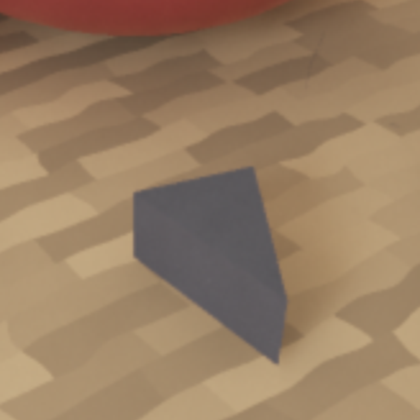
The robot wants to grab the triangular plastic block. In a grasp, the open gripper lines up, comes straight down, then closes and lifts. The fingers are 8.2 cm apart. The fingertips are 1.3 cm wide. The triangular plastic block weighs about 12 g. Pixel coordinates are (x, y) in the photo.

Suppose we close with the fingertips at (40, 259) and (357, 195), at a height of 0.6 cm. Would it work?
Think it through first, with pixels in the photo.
Way in: clear.
The fingers overlap it by 1.3 cm from their tips.
Width at the pads: 3.0 cm
Once gripped, the pads press on it head-on.
Weight: about 12 g
Center of mass: (220, 248), 1.3 cm horizontally from the middle of where it's gripped
The pads can hold that.
Answer: Yes
